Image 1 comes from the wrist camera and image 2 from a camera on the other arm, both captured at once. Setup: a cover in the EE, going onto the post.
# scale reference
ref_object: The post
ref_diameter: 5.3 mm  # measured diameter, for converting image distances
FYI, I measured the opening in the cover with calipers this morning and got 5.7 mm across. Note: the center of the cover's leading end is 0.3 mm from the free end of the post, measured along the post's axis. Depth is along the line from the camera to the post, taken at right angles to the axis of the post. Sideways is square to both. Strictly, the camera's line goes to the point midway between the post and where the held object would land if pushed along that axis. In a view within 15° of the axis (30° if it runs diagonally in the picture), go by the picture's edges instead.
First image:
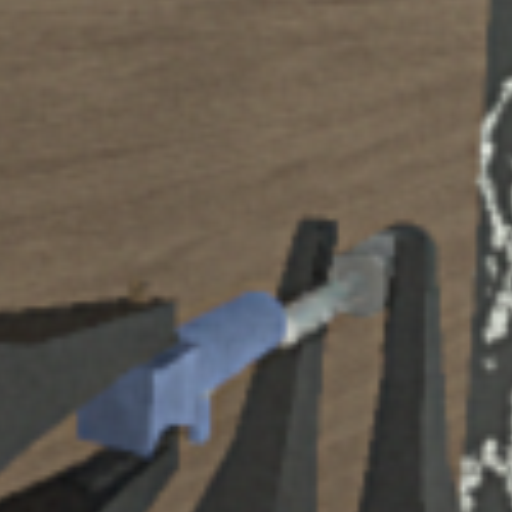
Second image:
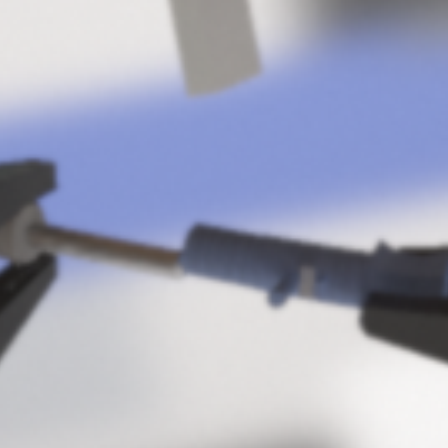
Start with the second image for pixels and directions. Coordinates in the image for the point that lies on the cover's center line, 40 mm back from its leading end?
(424, 289)

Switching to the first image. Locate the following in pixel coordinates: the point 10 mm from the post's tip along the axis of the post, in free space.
(247, 348)

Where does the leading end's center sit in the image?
(259, 319)

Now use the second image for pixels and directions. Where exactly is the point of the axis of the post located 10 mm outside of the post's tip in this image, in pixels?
(241, 275)

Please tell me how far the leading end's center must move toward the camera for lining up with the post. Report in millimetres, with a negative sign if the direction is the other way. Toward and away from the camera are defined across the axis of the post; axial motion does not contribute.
0.1

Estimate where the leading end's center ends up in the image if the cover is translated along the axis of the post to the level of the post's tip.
(190, 248)

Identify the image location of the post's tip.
(186, 266)

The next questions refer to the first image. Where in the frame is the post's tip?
(276, 331)

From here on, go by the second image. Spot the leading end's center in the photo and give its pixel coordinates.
(191, 248)

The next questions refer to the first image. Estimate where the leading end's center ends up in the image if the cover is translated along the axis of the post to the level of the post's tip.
(260, 319)

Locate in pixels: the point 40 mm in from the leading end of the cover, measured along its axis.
(128, 397)
